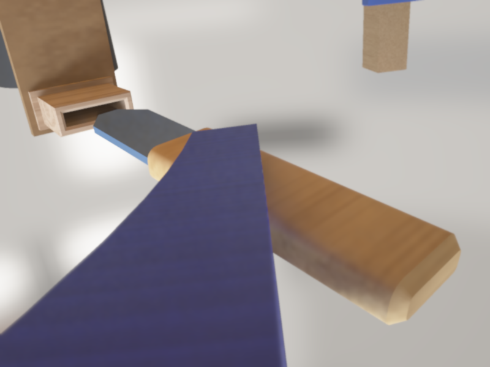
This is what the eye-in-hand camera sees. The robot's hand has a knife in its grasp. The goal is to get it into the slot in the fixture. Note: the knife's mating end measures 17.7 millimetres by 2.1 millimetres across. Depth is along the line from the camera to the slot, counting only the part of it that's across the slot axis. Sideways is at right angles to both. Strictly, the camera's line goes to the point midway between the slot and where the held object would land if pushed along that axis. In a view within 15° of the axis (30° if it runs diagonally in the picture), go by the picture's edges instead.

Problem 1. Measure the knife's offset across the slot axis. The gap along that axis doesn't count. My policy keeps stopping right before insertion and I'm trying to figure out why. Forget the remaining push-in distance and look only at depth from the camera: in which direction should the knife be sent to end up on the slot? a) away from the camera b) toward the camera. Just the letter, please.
a
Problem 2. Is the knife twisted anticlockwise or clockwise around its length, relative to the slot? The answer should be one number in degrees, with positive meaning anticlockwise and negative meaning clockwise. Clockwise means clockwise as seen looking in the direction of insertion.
1
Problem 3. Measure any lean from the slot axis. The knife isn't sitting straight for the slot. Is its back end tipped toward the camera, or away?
Away
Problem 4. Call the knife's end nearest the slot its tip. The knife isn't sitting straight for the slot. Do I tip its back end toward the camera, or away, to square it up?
Toward
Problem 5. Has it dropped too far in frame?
No
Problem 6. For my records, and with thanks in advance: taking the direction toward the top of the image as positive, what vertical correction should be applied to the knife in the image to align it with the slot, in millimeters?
-1.6 mm
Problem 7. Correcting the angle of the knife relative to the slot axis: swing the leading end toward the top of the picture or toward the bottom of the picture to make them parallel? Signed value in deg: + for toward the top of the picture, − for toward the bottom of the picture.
0
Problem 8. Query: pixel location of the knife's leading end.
(108, 113)
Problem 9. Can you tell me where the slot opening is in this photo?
(97, 113)
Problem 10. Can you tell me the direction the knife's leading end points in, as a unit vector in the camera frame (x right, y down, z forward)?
[-0.68, -0.35, 0.64]
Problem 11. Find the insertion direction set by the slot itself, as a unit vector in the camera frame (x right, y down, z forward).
[-0.57, -0.29, 0.77]
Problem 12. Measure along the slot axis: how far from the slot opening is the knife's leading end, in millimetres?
12.3 mm
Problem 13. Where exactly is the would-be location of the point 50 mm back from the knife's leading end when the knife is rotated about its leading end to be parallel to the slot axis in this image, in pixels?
(187, 152)
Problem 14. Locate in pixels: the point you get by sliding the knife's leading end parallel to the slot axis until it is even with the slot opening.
(95, 107)
